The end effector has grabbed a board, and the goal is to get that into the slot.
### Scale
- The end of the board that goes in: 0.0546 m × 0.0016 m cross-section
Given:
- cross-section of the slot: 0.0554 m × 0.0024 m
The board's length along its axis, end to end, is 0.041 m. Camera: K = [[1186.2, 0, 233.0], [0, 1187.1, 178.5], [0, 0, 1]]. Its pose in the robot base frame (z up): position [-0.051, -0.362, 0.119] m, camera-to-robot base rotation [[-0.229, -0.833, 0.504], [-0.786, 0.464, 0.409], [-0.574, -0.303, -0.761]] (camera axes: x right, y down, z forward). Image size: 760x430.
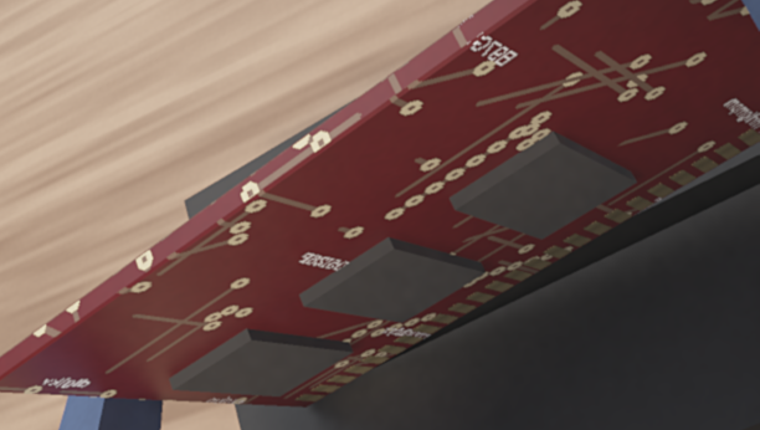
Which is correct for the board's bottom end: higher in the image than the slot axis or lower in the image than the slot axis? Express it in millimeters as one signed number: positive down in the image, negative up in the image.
-0.1
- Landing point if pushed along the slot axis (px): (547, 269)
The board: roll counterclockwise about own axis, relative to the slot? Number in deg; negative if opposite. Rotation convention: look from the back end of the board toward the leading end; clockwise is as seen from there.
2.9
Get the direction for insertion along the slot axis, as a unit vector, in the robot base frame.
[0.00, 0.00, -1.00]
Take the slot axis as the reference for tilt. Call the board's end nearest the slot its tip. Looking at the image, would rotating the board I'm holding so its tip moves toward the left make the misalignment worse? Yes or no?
No
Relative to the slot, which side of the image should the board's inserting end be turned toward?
Left
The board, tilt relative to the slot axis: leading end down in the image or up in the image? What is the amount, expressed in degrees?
7.0° up
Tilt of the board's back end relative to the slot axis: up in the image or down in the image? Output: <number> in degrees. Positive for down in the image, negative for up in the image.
7.0
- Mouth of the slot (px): (549, 270)
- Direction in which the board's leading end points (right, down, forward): [0.61, 0.18, 0.77]
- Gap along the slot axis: 2.5 mm
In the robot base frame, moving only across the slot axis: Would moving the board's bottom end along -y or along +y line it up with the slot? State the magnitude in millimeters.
0.1 mm -y
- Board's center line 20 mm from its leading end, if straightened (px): (436, 196)
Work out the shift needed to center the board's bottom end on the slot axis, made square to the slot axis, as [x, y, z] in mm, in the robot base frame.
[-0.2, -0.1, 0.0]
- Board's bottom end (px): (537, 262)
